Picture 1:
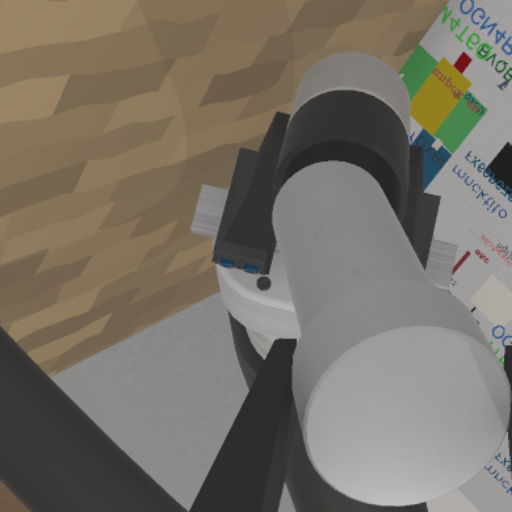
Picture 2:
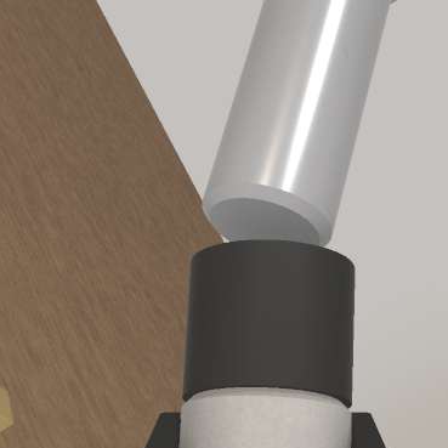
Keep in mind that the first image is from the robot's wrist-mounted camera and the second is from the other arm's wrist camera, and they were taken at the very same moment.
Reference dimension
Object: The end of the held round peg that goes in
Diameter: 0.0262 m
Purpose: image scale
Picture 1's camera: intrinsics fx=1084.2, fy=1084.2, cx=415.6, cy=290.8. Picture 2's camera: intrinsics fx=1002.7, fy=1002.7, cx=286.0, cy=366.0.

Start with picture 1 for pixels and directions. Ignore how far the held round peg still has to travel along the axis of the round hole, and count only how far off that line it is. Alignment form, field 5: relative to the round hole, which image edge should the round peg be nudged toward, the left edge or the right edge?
Right edge
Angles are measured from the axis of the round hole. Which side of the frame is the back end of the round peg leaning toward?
Right
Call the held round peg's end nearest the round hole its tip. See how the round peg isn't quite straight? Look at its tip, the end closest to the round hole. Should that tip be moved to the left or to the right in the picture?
Right
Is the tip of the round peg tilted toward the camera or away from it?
away
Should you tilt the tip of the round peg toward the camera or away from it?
toward
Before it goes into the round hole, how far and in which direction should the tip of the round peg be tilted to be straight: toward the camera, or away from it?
7° toward the camera
